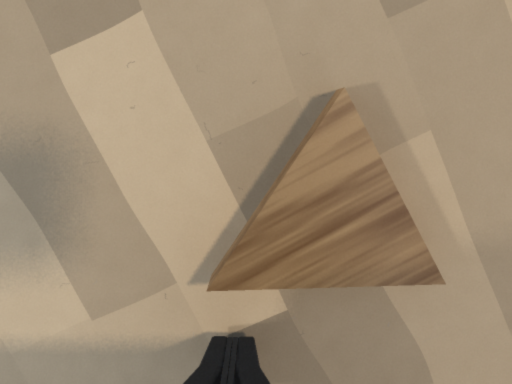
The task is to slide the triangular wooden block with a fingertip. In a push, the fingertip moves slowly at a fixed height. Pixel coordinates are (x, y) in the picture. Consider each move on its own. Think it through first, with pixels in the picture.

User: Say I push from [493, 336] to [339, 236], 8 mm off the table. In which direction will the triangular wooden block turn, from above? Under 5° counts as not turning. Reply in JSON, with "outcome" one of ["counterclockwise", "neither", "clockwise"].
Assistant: Center of mass: [328, 219]
Looking along the push, its line passes 2 mm left of the center of mass.
The fingertip meets that side 55° from head-on, so it slides along it, and the force ends up right of the center of mass.
That turns it counterclockwise.
Answer: {"outcome": "counterclockwise"}

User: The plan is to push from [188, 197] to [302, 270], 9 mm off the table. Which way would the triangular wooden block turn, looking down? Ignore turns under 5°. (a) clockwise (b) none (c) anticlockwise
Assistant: Center of mass: [328, 219]
Looking along the push, its line passes 18 mm right of the center of mass.
Pushing on the right turns it counterclockwise.
Answer: c

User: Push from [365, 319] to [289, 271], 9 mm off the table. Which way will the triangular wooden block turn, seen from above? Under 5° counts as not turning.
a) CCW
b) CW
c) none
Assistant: Center of mass: [328, 219]
Looking along the push, its line passes 21 mm left of the center of mass.
Pushing on the left turns it clockwise.
Answer: b

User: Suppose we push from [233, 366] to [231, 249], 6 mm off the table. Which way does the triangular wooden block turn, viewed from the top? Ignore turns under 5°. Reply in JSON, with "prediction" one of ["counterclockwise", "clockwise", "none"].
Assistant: Center of mass: [328, 219]
Looking along the push, its line passes 31 mm left of the center of mass.
Pushing on the left turns it clockwise.
Answer: {"prediction": "clockwise"}

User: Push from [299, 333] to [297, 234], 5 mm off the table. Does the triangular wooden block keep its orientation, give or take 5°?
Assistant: Center of mass: [328, 219]
Looking along the push, its line passes 10 mm left of the center of mass.
Pushing on the left turns it clockwise.
Answer: No.

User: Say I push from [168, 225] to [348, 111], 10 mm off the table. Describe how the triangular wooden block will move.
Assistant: Center of mass: [328, 219]
Looking along the push, its line passes 26 mm left of the center of mass.
Pushing on the left turns it clockwise.
Answer: It slides, and turns clockwise by about 15° (seen from above).
